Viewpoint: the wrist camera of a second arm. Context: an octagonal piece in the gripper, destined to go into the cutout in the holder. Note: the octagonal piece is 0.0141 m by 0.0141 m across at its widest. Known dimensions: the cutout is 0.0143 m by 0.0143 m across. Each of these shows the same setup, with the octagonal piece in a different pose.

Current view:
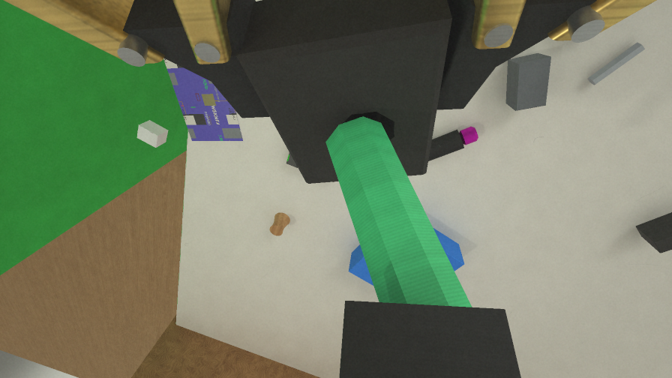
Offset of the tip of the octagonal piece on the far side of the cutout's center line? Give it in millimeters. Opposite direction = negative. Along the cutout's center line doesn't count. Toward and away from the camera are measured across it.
-2
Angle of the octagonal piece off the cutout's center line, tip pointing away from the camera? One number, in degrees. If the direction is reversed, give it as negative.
2
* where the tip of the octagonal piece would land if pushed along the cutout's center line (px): (353, 126)

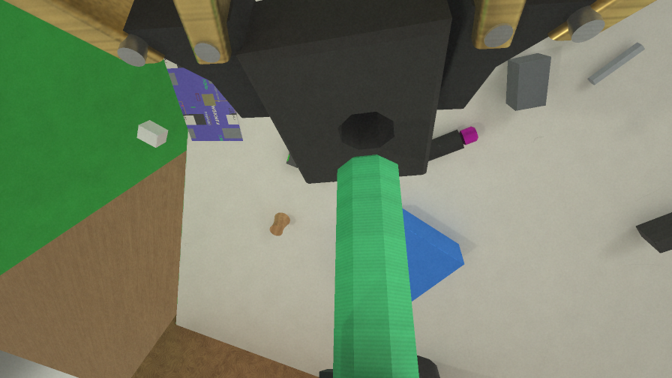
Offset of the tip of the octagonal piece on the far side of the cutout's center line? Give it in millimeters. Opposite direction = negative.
0
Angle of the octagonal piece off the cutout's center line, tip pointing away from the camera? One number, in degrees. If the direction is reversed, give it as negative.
0
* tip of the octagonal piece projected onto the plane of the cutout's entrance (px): (366, 132)

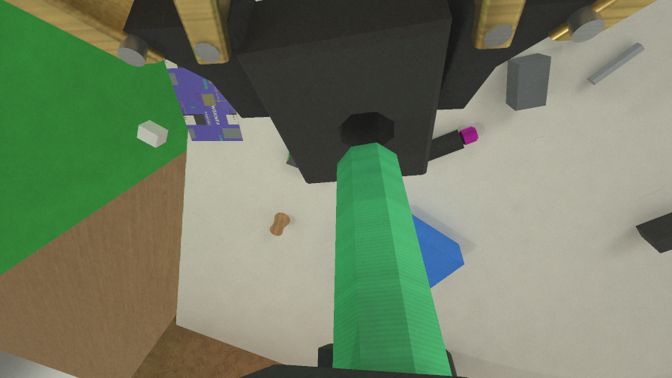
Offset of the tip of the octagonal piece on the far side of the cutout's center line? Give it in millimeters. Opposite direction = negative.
0
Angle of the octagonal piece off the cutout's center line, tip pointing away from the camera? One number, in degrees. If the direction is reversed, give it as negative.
20
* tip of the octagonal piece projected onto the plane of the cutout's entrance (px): (366, 132)

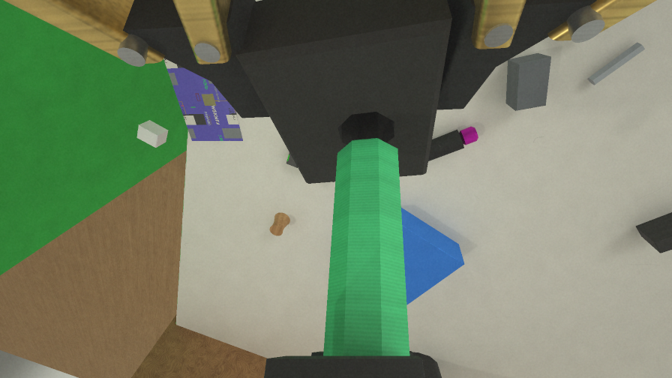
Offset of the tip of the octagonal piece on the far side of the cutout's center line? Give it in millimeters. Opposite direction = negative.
-2
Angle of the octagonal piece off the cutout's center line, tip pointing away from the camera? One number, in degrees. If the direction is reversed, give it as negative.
1
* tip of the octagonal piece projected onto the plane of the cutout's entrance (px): (367, 128)

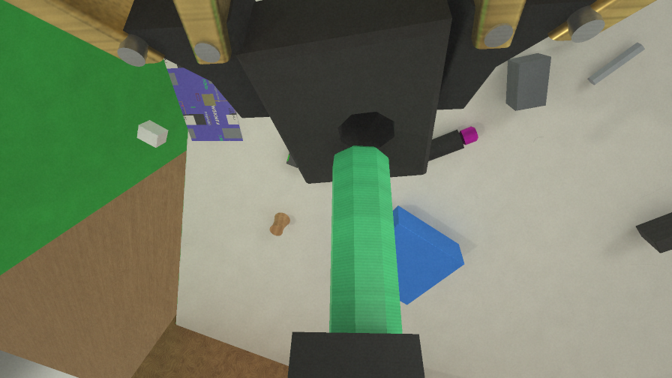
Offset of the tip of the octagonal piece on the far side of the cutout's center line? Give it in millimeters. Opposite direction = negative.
4
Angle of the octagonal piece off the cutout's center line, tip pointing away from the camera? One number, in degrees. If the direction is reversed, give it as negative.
-2
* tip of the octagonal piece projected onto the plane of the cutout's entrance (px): (359, 143)

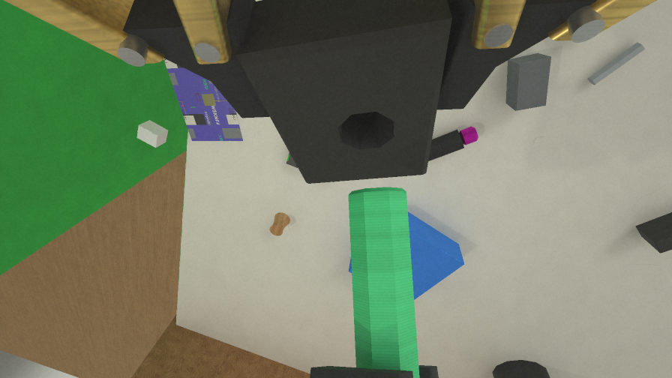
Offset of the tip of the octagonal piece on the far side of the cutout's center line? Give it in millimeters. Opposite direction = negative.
6
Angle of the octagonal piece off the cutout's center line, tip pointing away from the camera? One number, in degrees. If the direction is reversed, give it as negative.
-22
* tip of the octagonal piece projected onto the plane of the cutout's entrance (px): (374, 144)

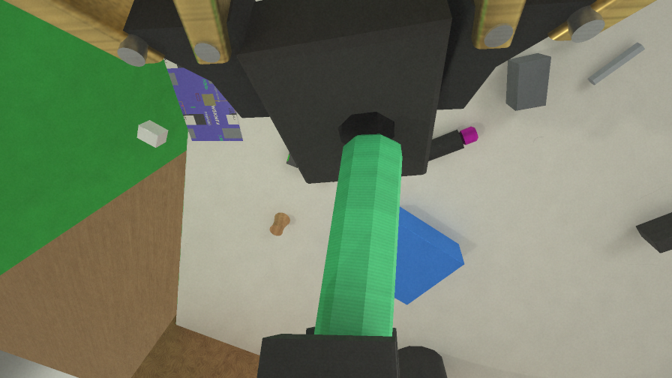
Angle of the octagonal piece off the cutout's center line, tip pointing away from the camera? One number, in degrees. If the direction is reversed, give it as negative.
-4
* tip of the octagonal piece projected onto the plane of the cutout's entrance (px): (372, 132)

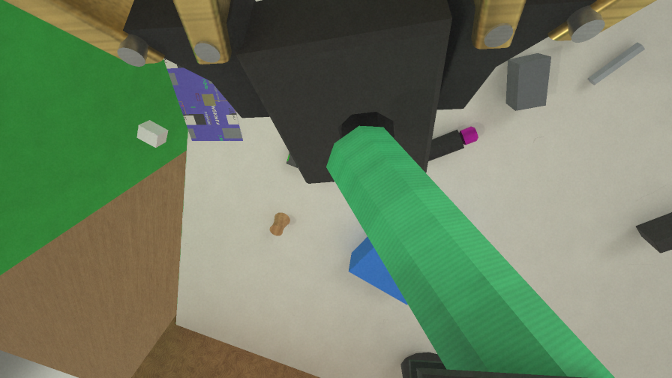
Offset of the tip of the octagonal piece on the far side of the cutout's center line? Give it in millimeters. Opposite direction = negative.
-9
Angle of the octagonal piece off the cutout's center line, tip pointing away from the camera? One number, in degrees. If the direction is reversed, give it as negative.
11
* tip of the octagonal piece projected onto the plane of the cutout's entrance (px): (356, 107)
